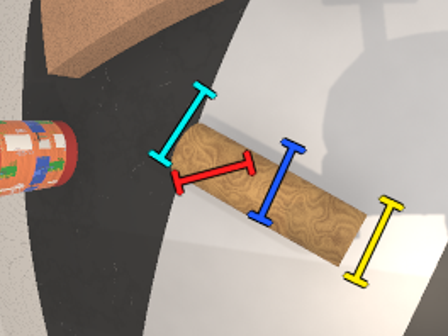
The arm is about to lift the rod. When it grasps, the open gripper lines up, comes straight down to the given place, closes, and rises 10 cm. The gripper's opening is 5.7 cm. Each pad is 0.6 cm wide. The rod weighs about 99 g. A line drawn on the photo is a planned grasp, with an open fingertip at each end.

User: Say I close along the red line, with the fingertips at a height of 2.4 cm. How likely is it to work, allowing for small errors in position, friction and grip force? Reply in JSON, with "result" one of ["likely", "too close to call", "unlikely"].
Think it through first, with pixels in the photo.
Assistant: Open fingertips: (177, 182) and (249, 163)
Way in: a finger hits the rod at (244, 167).
Answer: {"result": "unlikely"}
